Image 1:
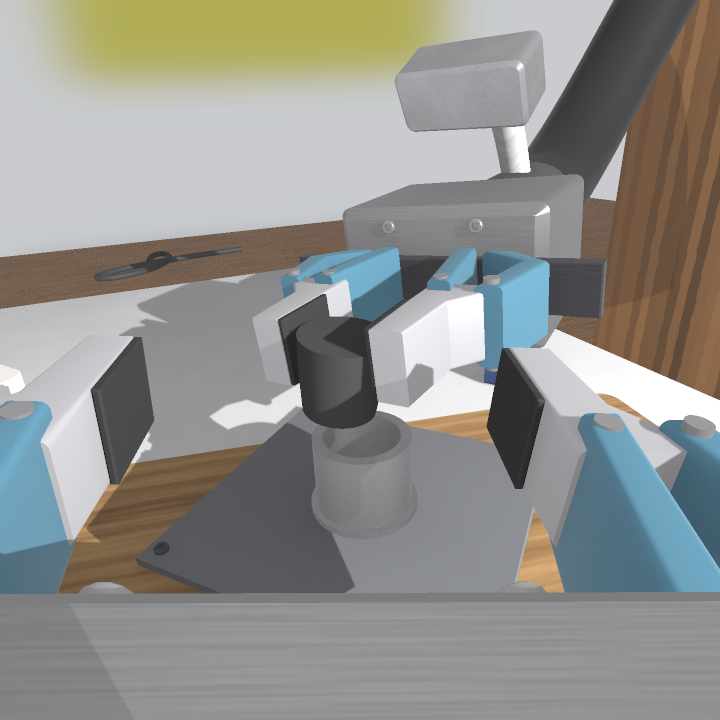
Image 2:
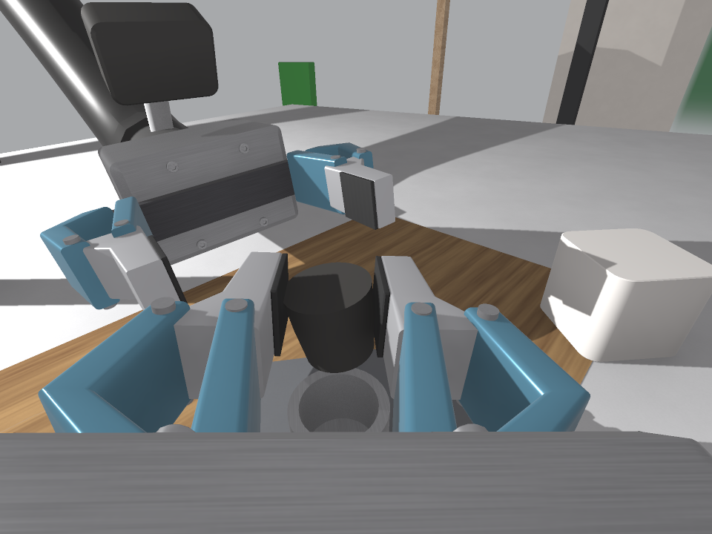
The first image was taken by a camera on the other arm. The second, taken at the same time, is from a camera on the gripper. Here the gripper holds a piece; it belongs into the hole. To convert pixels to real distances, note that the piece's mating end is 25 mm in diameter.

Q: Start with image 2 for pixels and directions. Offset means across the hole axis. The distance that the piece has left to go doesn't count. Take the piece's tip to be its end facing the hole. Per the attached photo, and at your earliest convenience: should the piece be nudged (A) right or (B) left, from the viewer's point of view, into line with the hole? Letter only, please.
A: B

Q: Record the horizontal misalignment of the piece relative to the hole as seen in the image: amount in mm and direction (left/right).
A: 1.3 mm right

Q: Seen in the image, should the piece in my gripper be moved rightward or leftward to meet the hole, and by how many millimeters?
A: Leftward, 1.3 mm

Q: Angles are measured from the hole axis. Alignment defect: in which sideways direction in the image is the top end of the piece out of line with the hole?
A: Left

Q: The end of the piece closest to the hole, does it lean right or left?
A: It leans right.

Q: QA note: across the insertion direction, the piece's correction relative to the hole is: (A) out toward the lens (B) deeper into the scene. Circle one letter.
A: A

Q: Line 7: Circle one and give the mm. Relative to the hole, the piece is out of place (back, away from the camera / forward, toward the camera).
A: Back, away from the camera, 10.1 mm
